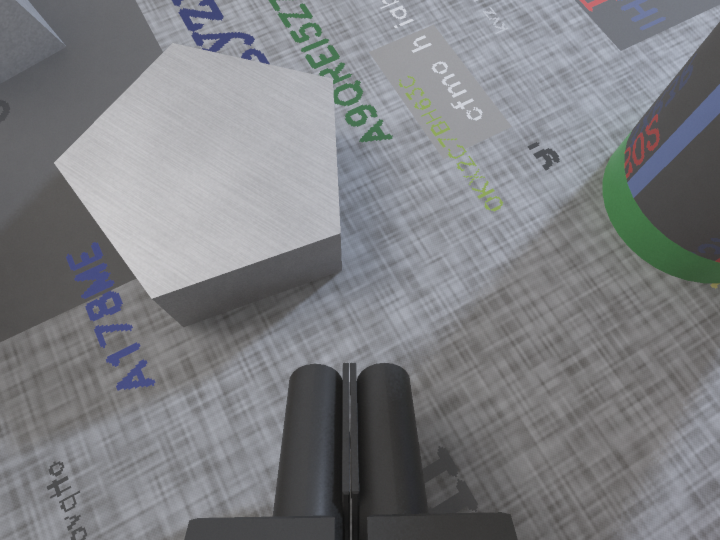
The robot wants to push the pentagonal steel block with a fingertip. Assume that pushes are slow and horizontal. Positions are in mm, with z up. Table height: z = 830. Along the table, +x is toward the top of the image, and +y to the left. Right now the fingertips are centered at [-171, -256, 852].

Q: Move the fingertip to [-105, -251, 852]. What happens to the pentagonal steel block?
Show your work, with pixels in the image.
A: The push goes from [349, 400] to [332, 154].
In the image, it goes mostly up.
The center of mass is at [222, 181]. Projected to the push's height, it's at [215, 165].
The push's line passes right of the center of mass.
Pushing up, right of the center of mass, turns it counterclockwise.
Answer: It slides, and turns counterclockwise by about 30° (seen from above).

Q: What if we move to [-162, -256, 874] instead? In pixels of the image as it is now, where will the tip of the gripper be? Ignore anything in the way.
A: [350, 339]

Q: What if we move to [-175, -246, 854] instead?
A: [304, 414]

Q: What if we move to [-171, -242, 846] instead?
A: [292, 403]

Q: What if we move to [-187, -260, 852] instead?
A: [367, 471]

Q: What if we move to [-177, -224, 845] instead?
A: [216, 427]
